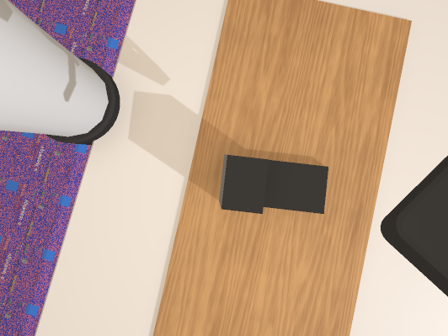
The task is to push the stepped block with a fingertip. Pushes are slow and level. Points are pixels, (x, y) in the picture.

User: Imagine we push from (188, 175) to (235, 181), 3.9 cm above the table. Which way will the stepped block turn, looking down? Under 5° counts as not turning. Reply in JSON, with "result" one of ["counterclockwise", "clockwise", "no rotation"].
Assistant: {"result": "no rotation"}
